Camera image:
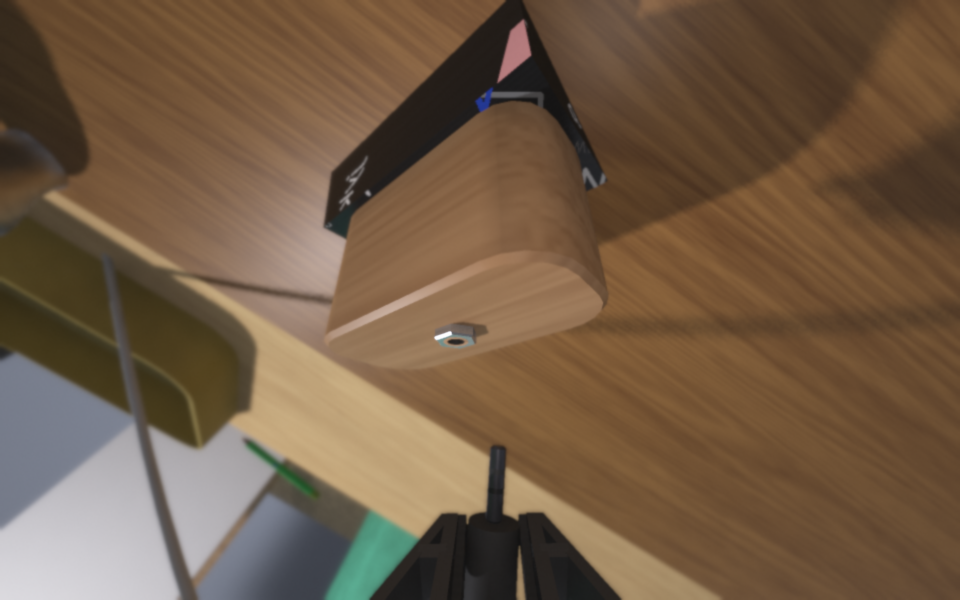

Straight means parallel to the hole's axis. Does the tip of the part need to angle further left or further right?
Further left
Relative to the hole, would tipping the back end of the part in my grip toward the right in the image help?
Yes
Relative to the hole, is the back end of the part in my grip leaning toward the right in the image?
No
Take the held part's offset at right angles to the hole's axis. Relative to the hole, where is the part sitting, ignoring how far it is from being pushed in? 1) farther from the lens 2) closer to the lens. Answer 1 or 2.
1
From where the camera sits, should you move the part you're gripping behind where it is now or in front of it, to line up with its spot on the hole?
In front
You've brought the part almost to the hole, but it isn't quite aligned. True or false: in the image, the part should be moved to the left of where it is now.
True
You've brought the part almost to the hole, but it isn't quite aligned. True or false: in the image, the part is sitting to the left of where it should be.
False
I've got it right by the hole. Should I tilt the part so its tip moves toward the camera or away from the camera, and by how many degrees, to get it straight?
Tip away from the camera, 14°
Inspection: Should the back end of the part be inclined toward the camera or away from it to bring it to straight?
The back end should be inclined 14° toward the camera.
